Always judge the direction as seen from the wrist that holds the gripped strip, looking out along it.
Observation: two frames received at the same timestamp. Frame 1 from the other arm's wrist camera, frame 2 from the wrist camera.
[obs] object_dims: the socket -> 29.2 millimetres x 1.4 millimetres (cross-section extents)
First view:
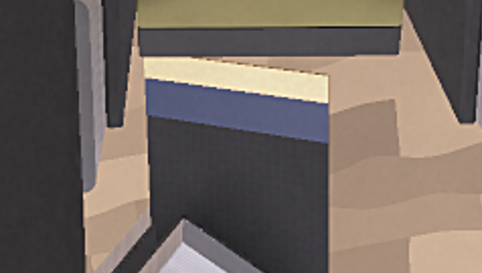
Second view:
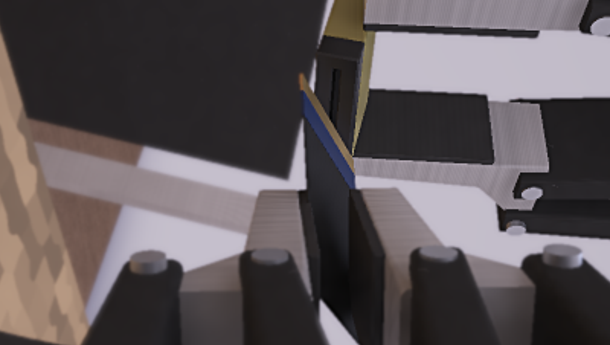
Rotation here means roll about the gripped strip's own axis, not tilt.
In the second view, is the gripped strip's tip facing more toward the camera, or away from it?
Away
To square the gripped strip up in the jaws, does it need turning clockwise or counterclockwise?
Clockwise
